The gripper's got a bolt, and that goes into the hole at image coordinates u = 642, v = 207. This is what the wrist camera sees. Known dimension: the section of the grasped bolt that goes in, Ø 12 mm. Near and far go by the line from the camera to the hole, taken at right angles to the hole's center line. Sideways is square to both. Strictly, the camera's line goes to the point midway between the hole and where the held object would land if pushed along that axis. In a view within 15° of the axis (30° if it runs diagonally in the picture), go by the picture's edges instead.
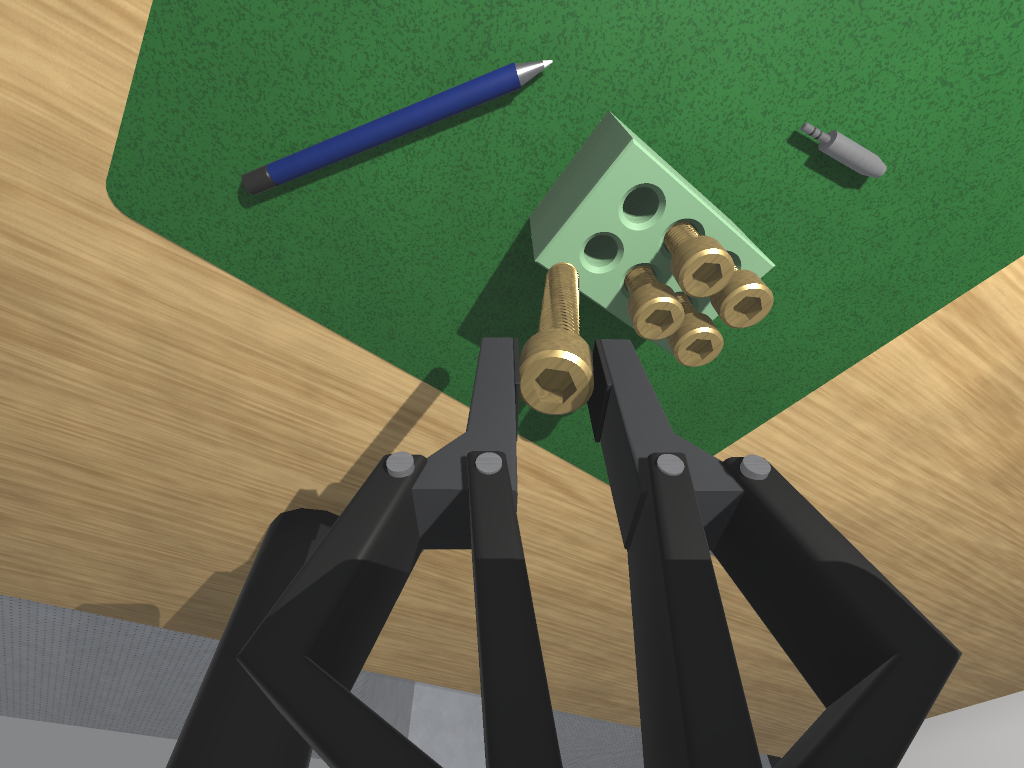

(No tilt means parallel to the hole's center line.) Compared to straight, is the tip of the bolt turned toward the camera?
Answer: No
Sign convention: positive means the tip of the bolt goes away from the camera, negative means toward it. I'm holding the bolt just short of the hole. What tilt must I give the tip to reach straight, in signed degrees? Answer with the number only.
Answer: -9
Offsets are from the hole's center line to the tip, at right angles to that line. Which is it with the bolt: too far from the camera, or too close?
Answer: Too far from the camera, 2 mm.
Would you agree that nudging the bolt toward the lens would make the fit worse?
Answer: No
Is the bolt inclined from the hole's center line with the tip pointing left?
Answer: no
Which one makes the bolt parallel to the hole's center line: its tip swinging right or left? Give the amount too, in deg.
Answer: left, 4°
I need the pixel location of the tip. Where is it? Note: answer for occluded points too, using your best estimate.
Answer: (562, 277)
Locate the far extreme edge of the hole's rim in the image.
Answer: (647, 223)
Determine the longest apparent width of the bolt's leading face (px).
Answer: 32 px
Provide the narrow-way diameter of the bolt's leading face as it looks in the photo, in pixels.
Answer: 30 px
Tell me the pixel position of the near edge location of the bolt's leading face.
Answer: (556, 263)
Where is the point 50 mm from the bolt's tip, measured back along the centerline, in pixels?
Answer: (557, 344)
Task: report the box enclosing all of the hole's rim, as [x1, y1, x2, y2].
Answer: [623, 188, 660, 225]
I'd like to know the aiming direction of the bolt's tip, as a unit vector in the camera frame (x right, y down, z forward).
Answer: [0.12, -0.55, 0.83]
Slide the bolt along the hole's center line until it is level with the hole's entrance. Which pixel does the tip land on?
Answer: (557, 251)
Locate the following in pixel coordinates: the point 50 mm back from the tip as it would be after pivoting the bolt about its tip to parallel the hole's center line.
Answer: (580, 360)
